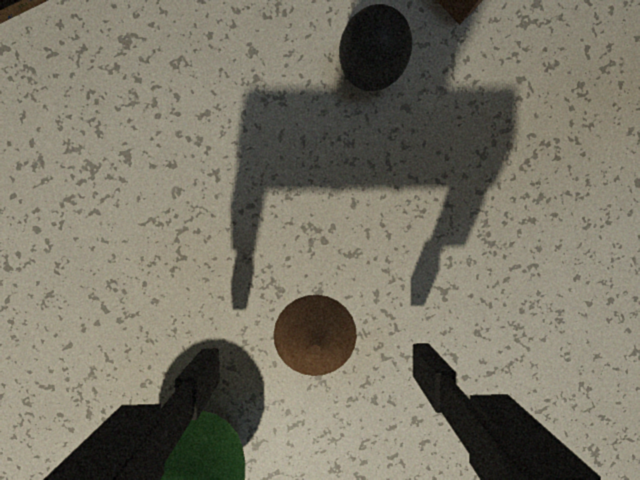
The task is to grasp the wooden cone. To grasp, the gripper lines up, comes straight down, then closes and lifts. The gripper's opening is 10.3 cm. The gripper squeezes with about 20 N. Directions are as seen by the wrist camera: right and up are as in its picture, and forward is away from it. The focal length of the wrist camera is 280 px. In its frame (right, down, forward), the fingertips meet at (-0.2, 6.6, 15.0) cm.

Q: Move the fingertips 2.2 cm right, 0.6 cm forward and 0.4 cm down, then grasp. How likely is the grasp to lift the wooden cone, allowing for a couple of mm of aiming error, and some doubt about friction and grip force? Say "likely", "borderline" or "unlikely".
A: unlikely

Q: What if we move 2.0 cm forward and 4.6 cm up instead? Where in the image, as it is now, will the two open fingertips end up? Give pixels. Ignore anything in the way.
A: (231, 274) and (401, 271)

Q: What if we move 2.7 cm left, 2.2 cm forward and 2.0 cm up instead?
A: (188, 316) and (357, 312)
